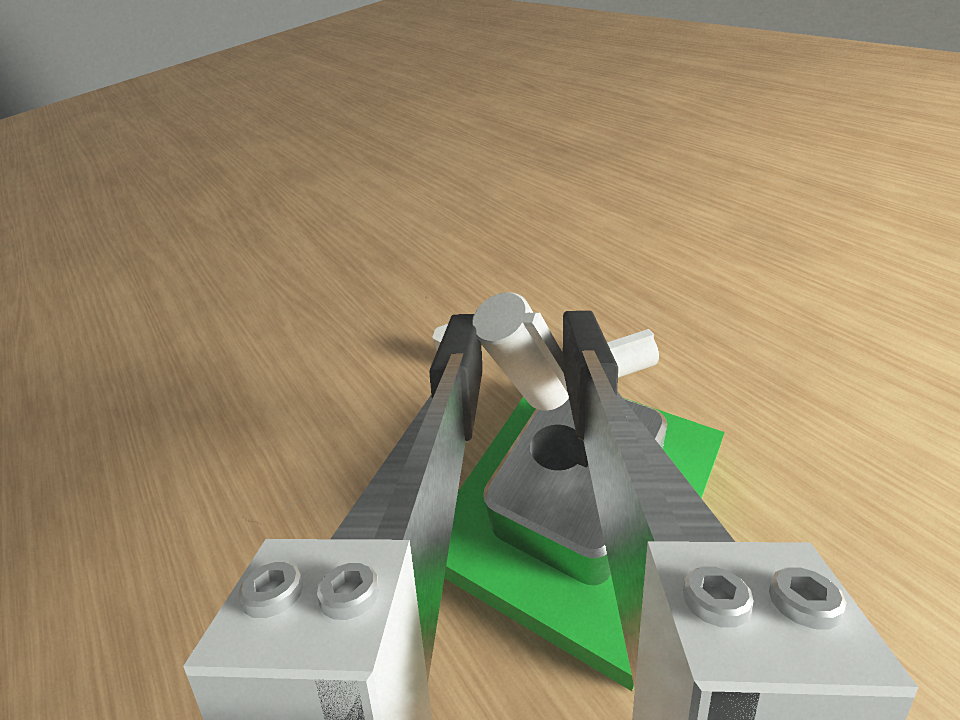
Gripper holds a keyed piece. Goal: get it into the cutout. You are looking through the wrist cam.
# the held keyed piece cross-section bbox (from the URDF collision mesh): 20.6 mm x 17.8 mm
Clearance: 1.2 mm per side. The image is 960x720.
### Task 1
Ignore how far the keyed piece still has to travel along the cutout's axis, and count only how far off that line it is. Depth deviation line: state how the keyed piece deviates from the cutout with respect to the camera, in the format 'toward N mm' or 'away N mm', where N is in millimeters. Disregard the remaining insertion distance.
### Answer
away 11 mm
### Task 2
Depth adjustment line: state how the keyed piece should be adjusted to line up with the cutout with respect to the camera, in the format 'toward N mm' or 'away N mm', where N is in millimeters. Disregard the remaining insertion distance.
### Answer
toward 11 mm
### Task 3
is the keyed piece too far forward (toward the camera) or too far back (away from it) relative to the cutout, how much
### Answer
too far back, 11 mm
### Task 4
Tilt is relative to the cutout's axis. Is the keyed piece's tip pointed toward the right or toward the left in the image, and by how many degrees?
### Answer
Toward the right, 16°
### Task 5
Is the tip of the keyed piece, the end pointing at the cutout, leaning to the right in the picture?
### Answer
Yes
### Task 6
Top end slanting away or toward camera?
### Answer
toward
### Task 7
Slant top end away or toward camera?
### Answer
away
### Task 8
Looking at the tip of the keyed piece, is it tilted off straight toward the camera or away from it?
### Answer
Away
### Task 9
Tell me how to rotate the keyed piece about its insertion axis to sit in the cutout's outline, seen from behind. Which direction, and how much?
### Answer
Clockwise, 8 degrees
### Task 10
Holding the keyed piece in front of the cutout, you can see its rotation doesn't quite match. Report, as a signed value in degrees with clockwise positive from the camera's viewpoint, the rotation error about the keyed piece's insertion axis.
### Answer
-8 degrees
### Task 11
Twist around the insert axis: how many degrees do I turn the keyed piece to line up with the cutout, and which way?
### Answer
8°, clockwise
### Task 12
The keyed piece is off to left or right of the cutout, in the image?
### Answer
Left
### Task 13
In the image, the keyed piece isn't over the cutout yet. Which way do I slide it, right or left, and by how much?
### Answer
Right, 2 mm
